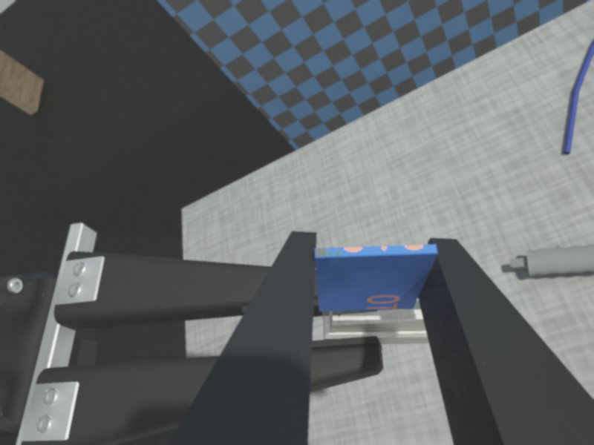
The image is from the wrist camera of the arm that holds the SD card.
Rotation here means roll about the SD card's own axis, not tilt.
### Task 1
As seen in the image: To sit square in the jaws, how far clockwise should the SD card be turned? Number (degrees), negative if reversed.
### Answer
4

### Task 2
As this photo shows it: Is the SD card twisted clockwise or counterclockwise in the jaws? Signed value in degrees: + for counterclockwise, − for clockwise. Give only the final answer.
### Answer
4
